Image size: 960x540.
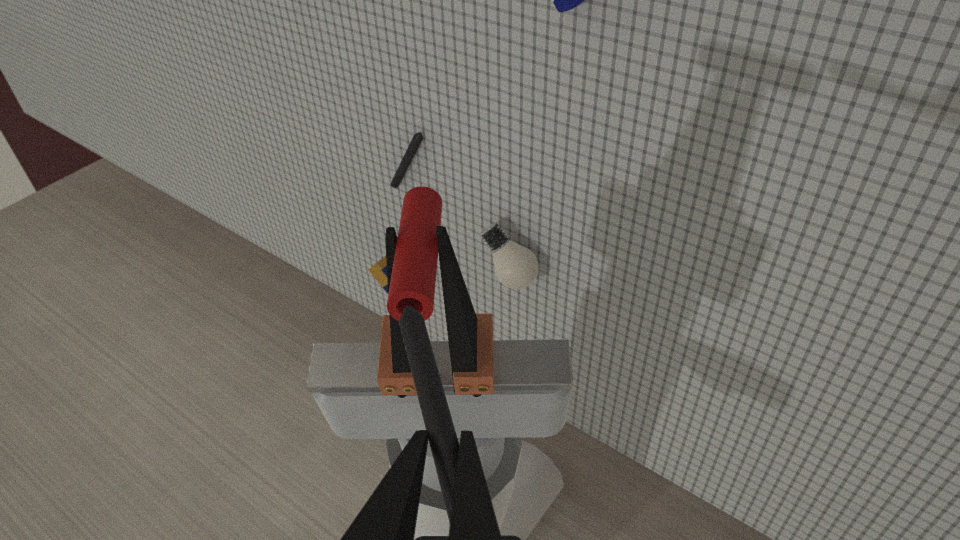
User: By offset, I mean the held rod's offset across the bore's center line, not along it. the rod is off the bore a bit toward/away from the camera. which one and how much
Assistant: toward, 8 mm

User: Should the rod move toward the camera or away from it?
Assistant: away

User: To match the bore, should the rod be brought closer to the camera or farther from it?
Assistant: Farther

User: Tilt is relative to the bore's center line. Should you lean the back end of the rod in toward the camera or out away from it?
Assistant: toward

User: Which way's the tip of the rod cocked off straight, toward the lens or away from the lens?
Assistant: Toward

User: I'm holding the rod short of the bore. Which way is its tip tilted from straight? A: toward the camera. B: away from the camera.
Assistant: A

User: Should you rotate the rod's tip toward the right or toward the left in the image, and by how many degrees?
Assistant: Toward the right, 18°

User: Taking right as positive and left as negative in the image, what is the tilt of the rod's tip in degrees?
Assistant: -18°
